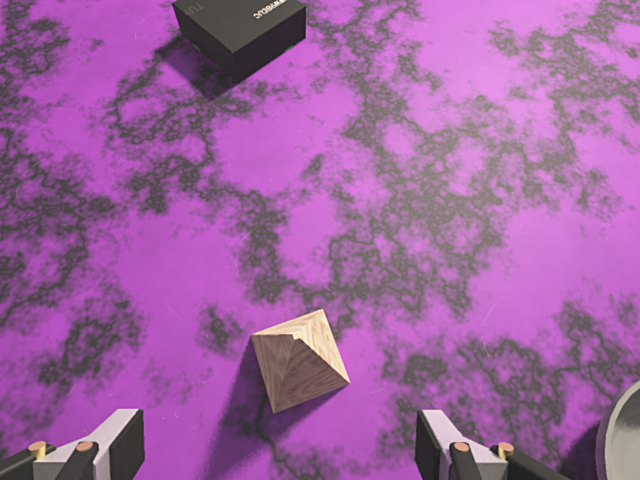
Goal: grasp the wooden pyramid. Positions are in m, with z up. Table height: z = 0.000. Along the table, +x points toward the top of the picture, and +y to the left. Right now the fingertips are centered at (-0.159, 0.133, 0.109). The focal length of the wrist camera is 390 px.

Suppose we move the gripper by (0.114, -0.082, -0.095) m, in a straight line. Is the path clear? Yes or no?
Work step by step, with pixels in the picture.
Path of the gripper's tip: (281, 434) to (404, 257)
Height above the table: 0.109 m to 0.014 m
After 0.099 m, a finger hits the wooden pyramid at (276, 334).
Answer: No

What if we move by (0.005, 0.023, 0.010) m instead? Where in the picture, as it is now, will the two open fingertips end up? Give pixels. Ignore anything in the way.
(75, 422) and (361, 423)

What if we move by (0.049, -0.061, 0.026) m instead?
(299, 299) and (572, 303)

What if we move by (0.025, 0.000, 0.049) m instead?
(98, 352) and (447, 355)

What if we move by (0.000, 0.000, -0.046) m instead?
(179, 429) and (393, 429)

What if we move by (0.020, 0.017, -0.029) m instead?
(138, 385) and (361, 386)
